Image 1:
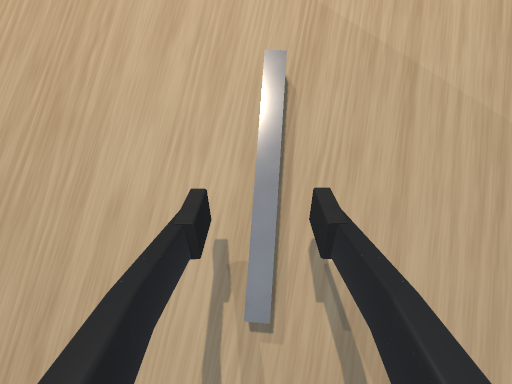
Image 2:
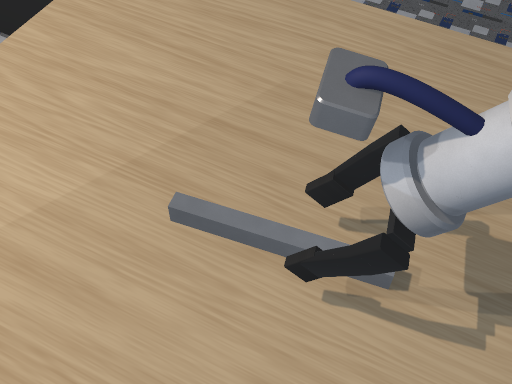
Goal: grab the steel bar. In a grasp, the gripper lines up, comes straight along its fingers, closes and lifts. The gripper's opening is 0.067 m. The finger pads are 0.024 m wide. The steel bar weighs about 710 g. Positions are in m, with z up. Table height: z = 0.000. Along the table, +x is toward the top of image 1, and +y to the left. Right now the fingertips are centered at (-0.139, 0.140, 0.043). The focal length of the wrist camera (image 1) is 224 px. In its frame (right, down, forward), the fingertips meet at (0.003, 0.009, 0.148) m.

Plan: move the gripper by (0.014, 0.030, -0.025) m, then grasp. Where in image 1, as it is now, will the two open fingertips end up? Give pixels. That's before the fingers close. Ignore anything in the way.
(178, 189) and (264, 188)

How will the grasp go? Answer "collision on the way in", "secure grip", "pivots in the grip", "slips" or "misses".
collision on the way in

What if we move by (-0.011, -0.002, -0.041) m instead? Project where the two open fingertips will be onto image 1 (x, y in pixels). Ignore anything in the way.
(222, 222) and (303, 221)

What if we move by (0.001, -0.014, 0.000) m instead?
(230, 204) and (332, 203)
